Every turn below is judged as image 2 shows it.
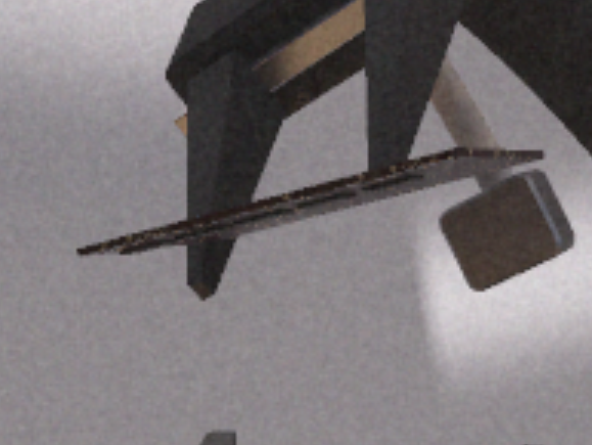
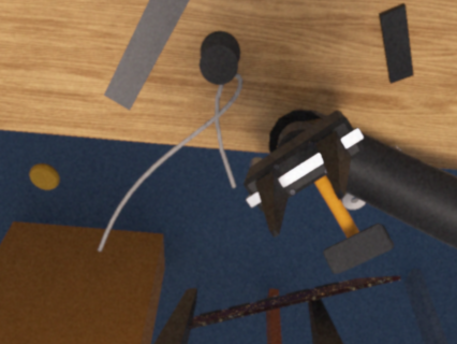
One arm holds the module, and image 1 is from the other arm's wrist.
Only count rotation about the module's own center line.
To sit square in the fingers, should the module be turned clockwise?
yes
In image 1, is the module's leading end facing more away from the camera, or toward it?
toward
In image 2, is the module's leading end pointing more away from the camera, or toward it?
away
